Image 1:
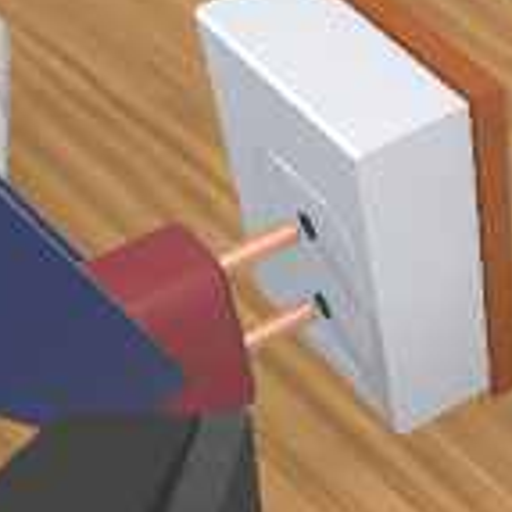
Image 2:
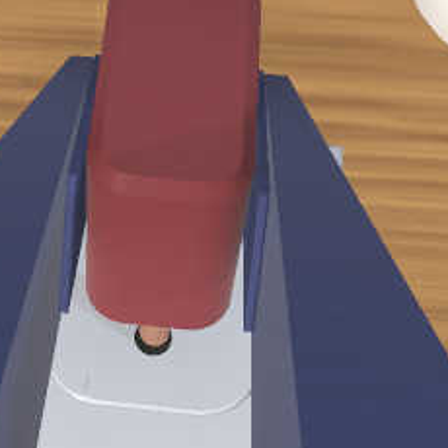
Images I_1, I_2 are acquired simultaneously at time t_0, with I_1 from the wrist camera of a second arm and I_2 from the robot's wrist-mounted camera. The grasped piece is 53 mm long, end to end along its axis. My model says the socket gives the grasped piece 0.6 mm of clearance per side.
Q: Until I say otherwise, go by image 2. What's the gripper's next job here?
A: It's lined up and straight, so push it straight in.
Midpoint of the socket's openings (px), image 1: (315, 266)
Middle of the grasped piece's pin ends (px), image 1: (303, 270)
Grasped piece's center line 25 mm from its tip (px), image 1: (183, 330)
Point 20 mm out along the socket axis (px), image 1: (220, 314)
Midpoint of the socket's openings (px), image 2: (158, 277)
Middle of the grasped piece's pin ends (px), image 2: (159, 272)
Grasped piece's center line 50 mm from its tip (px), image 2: (177, 80)
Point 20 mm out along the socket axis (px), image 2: (164, 210)
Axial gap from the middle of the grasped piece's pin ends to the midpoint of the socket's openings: 2.3 mm
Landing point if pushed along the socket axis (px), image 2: (159, 280)
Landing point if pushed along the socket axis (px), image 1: (314, 264)
